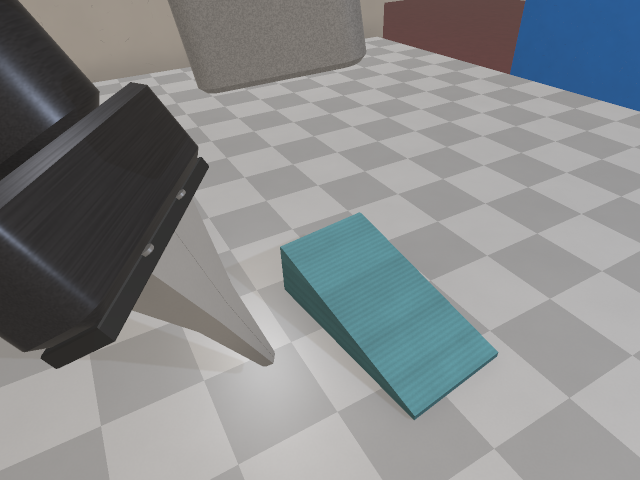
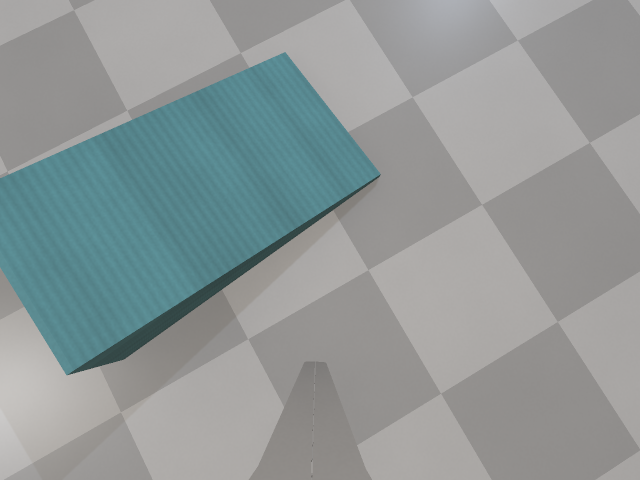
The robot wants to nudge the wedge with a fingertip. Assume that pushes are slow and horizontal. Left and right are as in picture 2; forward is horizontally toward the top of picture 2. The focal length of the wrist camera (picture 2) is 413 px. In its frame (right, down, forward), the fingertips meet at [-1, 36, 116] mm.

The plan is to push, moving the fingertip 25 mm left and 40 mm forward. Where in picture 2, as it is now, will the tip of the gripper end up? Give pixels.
[228, 228]

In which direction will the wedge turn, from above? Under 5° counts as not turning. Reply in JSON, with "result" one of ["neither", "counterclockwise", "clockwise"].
{"result": "counterclockwise"}
